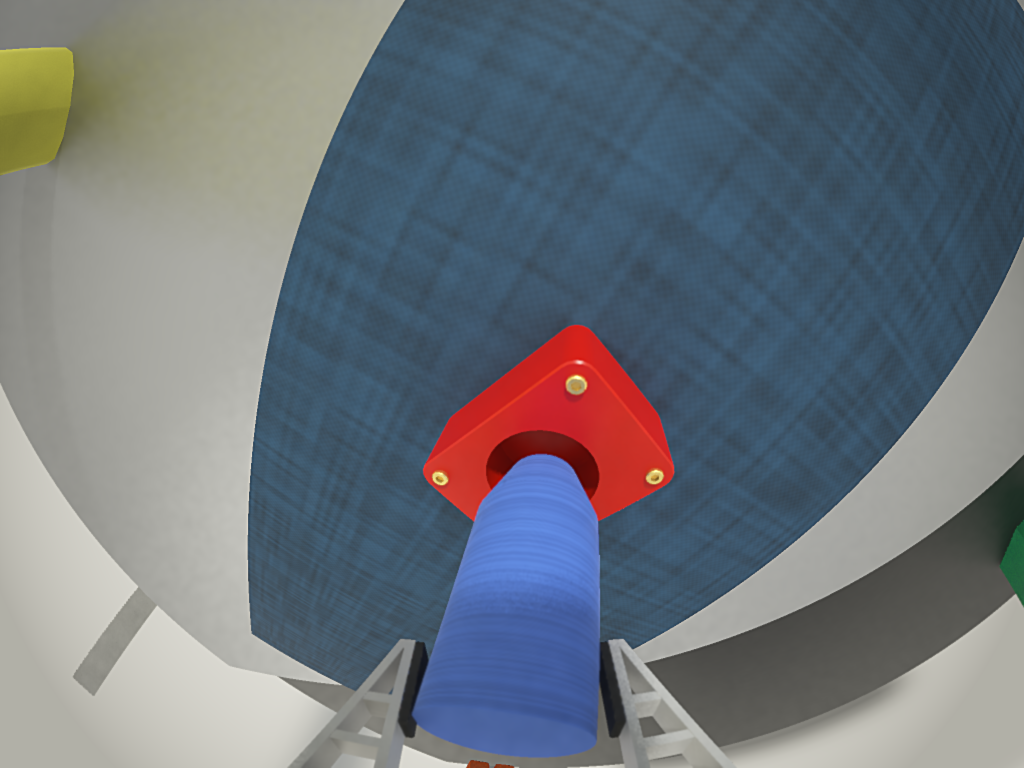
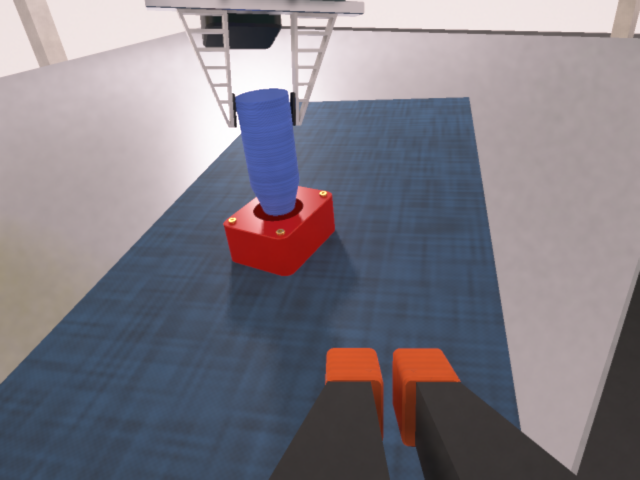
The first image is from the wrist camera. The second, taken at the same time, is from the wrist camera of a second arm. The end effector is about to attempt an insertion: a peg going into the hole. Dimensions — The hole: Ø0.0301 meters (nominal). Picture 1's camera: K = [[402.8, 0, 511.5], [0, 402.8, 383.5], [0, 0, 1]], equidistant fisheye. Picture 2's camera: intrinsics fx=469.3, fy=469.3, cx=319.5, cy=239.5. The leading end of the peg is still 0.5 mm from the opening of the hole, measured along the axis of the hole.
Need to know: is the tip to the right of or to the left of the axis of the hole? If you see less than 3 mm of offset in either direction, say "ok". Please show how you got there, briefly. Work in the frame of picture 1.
Tip at [542, 482], hole at [541, 477]
Gap along the axis ≈ 0.5 mm
Pushed straight in, it lands at [543, 480]
Its miss has a component of 1.6 px to the right
Scale that way ≈ 3.8 px/mm
Offset = 1.6 / 3.8 = 0.4 mm
Final answer: ok
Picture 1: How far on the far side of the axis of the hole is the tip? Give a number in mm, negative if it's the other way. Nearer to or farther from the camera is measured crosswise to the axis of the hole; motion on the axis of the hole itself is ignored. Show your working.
Picture 1: tip at [542, 482], hole at [541, 477]
Picture 2: tip at [279, 208], hole at [278, 208]
Let g be the gap along the axis, d the offset away from picture 1's camera, and s the offset to the right in picture 1
s ≈ 0.4 mm
In picture 1 it looks 1.1 mm out along the axis: 0.65 g + 0.76 d = 1.1
In picture 2 it looks 0.0 mm out along the axis: 0.88 g - 0.47 d + 0.04 s = 0.0
Solving: g = 0.5 mm, d = 1.0 mm
Final answer: +1.0
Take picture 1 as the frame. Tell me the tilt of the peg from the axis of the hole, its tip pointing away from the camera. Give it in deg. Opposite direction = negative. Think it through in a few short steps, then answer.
Tip at [542, 482]
50 mm back along its center line: [517, 654]
If it were straight, that would be at [514, 659]
The difference has a component of 4.1 px nearer to the camera
At about 2.16 px/mm, that's 4.1 / 2.16 = 1.9 mm
Its rear end leans asin(1.9 / 50) = 2° that way, so its tip points further from the camera
Final answer: +2
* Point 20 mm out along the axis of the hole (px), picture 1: [533, 534]
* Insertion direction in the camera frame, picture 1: [0.15, -0.45, 0.88]
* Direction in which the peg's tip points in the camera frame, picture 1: [0.14, -0.42, 0.90]
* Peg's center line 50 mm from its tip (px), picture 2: [266, 125]
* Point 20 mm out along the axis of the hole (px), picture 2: [273, 177]
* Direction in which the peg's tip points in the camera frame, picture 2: [0.10, 0.86, 0.51]
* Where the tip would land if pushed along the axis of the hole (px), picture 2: [279, 208]
